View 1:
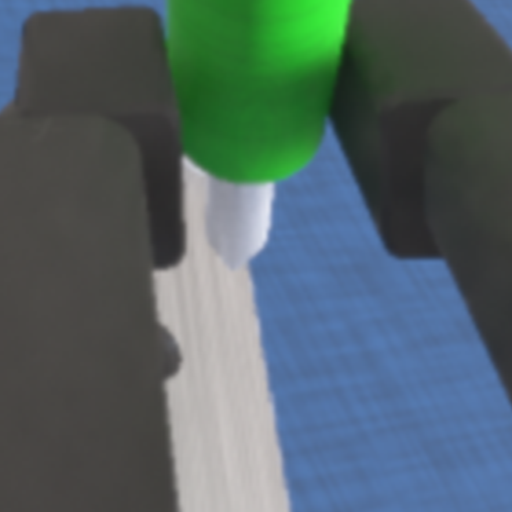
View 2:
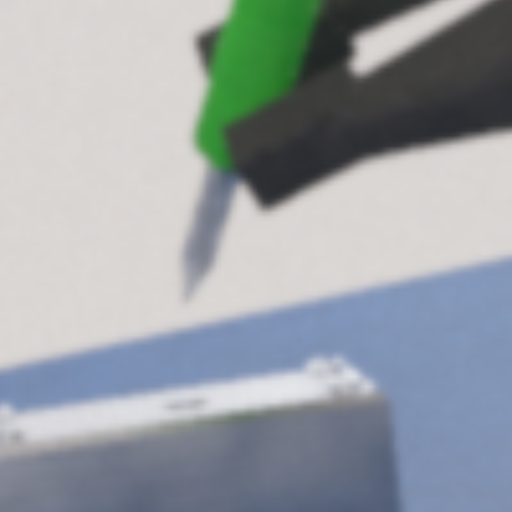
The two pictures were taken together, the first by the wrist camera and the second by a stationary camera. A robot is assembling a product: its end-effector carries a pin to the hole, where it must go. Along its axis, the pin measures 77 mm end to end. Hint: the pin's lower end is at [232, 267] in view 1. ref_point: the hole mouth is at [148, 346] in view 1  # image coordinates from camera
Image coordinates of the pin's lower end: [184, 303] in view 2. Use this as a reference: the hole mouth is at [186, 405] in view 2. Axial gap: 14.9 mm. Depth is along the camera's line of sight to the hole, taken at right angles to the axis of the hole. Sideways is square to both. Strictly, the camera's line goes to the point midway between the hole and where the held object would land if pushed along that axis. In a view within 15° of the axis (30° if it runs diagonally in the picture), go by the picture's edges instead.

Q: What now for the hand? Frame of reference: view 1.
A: Swing the pin's tail end 14° right and 31° to the far side, pivoting on its lower end. Move the pin 0.9 mm left and 1.1 mm to the far side. Then push it straight in.
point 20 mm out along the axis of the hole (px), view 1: [260, 219]
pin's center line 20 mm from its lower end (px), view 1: [241, 162]
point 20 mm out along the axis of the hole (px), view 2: [170, 269]
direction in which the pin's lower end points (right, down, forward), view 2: [-0.21, 0.70, 0.68]
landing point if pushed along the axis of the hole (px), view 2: [196, 403]
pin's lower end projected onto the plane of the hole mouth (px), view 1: [150, 359]
